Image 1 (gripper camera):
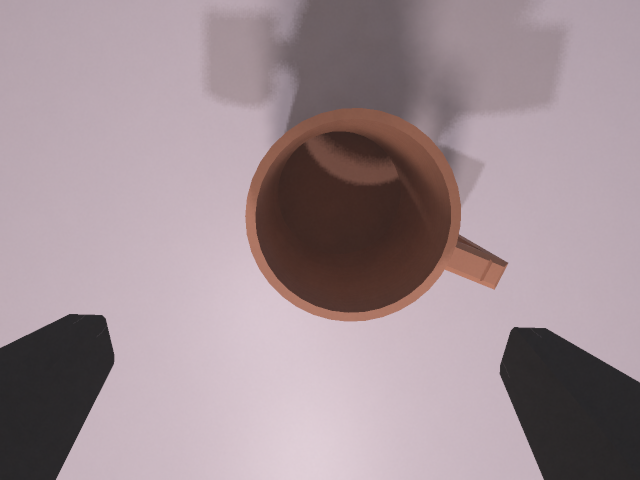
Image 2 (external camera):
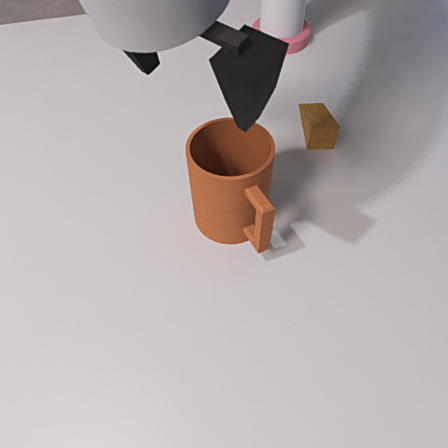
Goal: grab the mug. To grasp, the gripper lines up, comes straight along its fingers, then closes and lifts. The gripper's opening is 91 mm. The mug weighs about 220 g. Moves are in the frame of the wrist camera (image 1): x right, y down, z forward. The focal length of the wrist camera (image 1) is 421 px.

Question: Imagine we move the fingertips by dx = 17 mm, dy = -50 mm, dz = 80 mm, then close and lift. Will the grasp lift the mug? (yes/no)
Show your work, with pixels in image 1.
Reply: Open fingertips: (245, 173) and (460, 180)
Their height above the table: 60 mm
Way in: clear.
The fingers overlap it by 36 mm from their tips.
Width at the pads: 75 mm
Once gripped, the pads press on it head-on.
Weight: about 220 g
Center of mass: (355, 207)
The pads can hold that.
Answer: yes
